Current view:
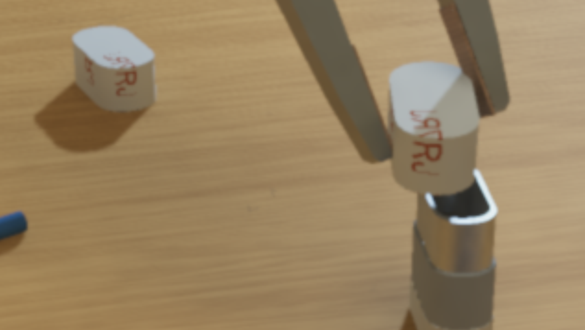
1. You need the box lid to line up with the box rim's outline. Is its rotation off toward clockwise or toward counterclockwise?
It's off toward clockwise.

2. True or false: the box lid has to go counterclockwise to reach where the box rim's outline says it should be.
True.

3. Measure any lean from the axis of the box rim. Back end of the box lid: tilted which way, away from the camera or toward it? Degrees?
Toward the camera, 5°

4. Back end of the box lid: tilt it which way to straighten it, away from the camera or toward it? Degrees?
Away from the camera, 5°

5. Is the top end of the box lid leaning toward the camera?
Yes

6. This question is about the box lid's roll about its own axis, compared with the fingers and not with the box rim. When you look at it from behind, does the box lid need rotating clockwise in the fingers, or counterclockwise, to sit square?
counterclockwise

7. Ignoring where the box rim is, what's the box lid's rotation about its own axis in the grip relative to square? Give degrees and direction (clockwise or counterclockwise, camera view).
24° clockwise

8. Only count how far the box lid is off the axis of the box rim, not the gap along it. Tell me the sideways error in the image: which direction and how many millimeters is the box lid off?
Left, 7.2 mm
